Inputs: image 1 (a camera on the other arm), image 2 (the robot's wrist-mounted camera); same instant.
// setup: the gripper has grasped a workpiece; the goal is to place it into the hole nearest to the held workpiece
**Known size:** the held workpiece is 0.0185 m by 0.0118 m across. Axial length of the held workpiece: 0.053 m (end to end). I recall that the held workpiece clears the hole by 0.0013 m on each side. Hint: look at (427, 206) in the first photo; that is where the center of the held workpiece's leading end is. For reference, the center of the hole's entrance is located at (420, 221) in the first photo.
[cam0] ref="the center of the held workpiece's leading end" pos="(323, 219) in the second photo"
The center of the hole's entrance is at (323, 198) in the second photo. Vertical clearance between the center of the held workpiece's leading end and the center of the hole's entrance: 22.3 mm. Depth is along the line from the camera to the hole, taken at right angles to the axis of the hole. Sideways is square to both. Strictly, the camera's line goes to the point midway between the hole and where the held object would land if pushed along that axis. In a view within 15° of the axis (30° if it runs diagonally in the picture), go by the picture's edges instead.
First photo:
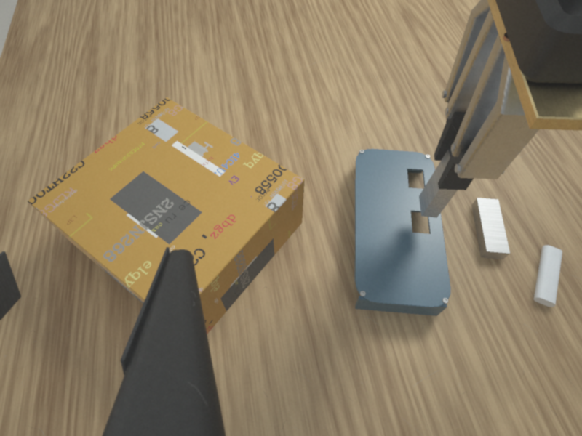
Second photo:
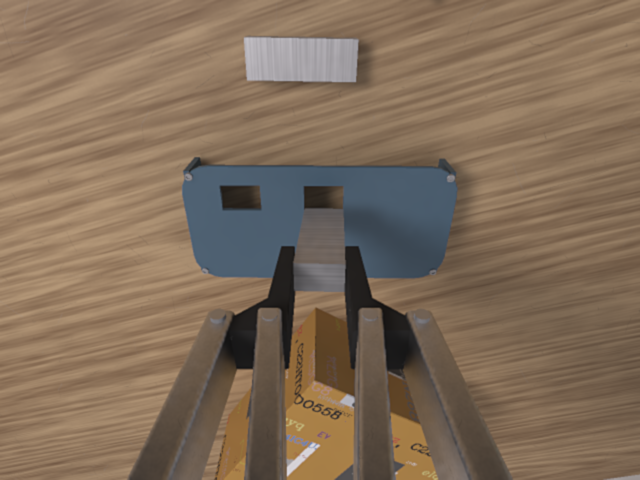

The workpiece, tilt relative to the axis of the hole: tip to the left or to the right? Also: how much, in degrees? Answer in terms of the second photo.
Right, 2.3°

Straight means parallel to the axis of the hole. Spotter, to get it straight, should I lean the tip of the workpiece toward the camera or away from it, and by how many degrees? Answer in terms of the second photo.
Toward the camera, 4.6°

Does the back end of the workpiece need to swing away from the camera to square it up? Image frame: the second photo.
Yes

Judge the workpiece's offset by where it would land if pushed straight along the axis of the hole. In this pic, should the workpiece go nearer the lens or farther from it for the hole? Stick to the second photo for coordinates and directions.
Nearer

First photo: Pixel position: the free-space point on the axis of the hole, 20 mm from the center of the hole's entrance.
(428, 208)

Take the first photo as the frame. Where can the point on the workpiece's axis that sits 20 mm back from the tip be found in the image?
(438, 191)

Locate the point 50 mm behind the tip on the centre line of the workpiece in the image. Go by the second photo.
(319, 273)

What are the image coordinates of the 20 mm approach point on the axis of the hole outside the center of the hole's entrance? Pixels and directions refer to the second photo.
(324, 215)

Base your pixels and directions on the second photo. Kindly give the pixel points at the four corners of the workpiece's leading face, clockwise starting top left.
(304, 208), (343, 208), (342, 231), (305, 230)

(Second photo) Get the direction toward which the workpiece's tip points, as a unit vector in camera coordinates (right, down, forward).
[0.04, -0.44, 0.90]

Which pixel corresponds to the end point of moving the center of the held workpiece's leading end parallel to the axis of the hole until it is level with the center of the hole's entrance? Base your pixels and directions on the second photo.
(323, 200)

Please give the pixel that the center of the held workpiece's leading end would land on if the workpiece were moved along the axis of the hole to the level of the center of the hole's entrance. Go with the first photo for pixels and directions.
(419, 221)
